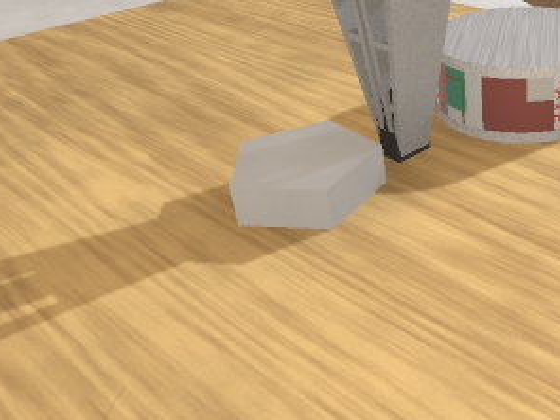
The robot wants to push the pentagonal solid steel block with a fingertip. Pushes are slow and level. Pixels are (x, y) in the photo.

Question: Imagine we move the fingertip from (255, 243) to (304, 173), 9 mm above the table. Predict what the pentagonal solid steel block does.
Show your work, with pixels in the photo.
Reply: In the photo, it goes mostly up.
The center of mass is at (305, 173).
The push's line passes through the center of mass.
Pushing up, through the center of mass, slides it with almost no turn.
Answer: It slides along with almost no turn.
